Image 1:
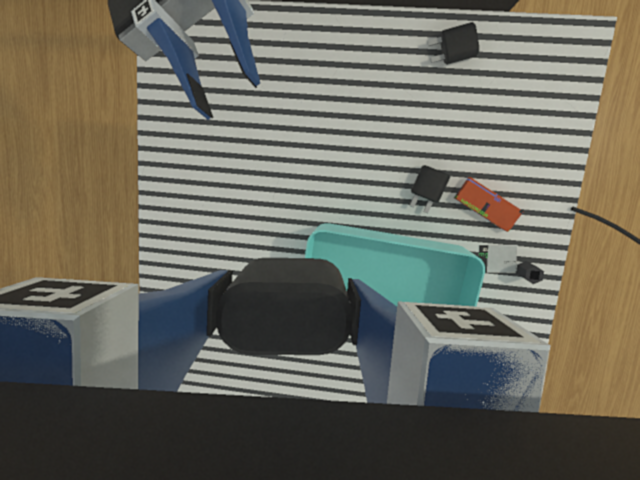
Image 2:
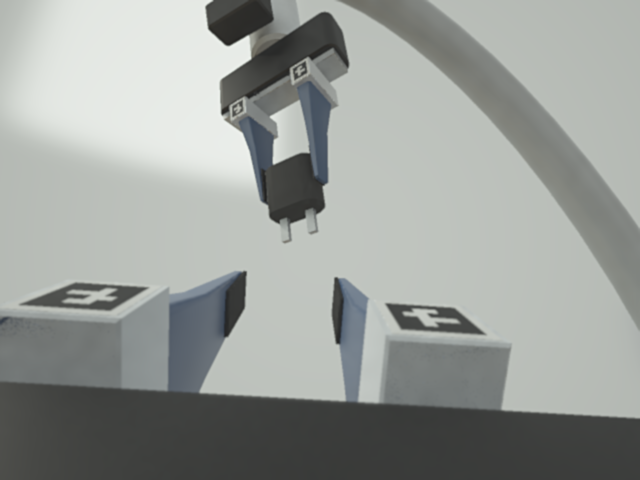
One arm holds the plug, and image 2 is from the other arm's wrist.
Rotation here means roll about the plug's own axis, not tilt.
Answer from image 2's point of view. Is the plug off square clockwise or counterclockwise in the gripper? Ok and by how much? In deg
Clockwise, 3 degrees
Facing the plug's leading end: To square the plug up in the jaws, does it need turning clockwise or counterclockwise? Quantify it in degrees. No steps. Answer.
Counterclockwise, 3 degrees
